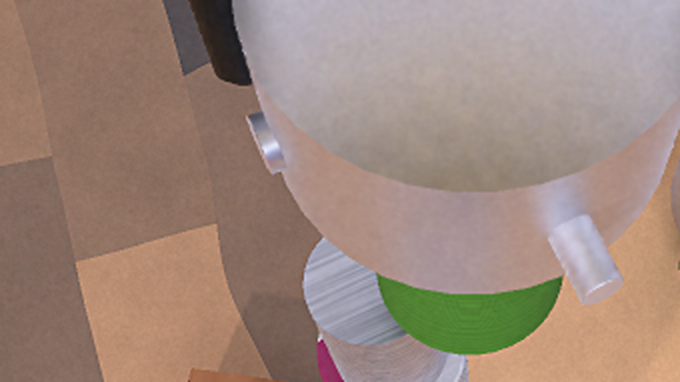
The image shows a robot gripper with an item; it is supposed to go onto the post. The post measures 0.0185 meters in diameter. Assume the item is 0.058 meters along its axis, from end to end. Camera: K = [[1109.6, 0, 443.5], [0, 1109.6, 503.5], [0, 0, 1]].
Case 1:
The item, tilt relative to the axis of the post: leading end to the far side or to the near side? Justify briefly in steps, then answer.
If it were straight, the item would be seen about 23° from end-on
It's seen about 25° from end-on
Its back end leans 25 - 23 = 2° to the far side, so its leading end points to the near side
Answer: near side
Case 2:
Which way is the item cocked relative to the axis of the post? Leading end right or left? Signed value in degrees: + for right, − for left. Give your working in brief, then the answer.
Leading end at (469, 267)
50 mm back along its center line: (473, 30)
If it were straight, that would be at (455, 50)
The difference has a component of 21.9 px right
At about 11.13 px/mm, that's 21.9 / 11.13 = 2.0 mm
Its back end leans asin(2.0 / 50) = 2° that way, so its leading end points left
Answer: -2
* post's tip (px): (370, 280)
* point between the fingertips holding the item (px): (472, 68)
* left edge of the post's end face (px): (304, 293)
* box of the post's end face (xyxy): [303, 217, 437, 345]
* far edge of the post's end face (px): (359, 219)
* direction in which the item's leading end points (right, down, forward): [0.02, 0.22, 0.98]
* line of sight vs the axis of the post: 23°
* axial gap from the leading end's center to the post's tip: 2.2 mm
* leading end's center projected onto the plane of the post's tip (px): (470, 274)
